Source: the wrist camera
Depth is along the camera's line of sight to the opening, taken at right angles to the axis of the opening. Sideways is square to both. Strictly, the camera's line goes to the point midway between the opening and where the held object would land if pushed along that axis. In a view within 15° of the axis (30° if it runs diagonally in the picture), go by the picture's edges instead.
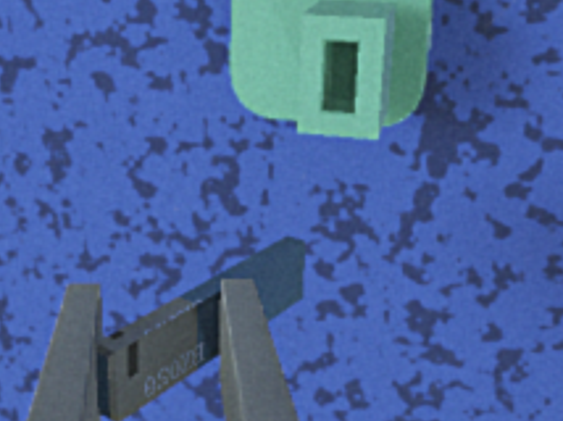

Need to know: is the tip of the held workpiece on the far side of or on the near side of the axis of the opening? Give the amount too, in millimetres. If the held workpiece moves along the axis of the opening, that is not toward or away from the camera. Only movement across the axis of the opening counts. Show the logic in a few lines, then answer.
Tip at (297, 265), opening at (340, 77)
Gap along the axis ≈ 25.1 mm
Pushed straight in, it lands at (316, 223)
Its miss has a component of 140.1 px to the far side
Scale that way ≈ 3.85 px/mm
Offset = 140.1 / 3.85 = 36.4 mm
Final answer: far side, 36.4 mm

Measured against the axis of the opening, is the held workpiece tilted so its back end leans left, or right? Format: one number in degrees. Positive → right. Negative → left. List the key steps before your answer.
Tip at (297, 265)
50 mm back along its center line: (143, 360)
If it were straight, that would be at (241, 388)
The difference has a component of 100.5 px left
At about 5.71 px/mm, that's 100.5 / 5.71 = 17.6 mm
Its back end leans asin(17.6 / 50) = 21° that way, so its tip points right
Final answer: -21

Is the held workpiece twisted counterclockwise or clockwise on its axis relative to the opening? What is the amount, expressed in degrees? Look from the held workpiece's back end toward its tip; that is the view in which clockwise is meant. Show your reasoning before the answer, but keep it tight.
Across its tip, its midline runs from (296, 290) to (298, 240)
Matched to the opening, that would run from (296, 290) to (298, 240)
So it's rolled about 0°
Final answer: 0°

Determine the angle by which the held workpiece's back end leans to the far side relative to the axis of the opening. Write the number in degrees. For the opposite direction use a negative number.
+10

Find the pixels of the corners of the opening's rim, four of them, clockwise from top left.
(325, 40), (358, 42), (354, 114), (322, 111)

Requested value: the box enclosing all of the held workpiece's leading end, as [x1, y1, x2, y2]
[291, 238, 304, 292]

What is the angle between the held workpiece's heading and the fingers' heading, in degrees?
43°
